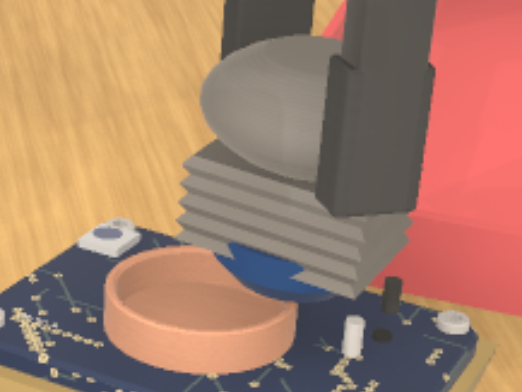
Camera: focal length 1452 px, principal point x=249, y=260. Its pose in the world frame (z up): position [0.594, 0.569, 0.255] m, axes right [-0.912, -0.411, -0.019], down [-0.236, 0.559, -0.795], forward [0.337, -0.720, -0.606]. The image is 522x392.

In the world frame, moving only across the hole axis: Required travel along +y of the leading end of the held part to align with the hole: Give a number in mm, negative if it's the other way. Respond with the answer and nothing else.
10.7

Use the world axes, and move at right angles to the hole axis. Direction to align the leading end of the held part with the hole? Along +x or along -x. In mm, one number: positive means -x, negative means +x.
-12.5

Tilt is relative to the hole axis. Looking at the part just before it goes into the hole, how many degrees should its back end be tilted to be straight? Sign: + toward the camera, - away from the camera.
-2°

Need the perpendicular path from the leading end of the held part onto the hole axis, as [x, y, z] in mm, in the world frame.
[12.5, 10.7, 2.5]

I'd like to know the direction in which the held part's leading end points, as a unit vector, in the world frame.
[0.06, 0.20, -0.98]

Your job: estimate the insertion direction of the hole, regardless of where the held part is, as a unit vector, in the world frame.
[0.01, 0.22, -0.97]

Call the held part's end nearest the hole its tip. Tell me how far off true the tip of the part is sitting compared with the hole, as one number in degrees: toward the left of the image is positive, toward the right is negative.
2°

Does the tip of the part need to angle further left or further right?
Further right

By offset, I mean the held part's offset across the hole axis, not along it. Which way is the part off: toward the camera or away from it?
Away from the camera, 5.6 mm.

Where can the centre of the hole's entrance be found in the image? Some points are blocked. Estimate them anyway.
x=202, y=286

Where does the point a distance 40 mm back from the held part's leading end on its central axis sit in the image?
x=319, y=71

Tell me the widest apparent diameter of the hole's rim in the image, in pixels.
172 px

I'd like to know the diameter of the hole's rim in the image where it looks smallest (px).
77 px

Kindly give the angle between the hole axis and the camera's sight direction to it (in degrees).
63°

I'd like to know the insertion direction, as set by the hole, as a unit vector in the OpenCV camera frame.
[-0.08, 0.90, 0.43]

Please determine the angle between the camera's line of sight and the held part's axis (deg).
62°

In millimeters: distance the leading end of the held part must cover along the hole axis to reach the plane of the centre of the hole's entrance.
1.4 mm

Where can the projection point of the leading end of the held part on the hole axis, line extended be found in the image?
x=202, y=279

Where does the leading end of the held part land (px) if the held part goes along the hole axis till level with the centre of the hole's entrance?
x=288, y=280

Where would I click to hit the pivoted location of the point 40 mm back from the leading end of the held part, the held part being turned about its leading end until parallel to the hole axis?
x=310, y=67

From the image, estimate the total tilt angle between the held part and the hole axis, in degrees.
3°
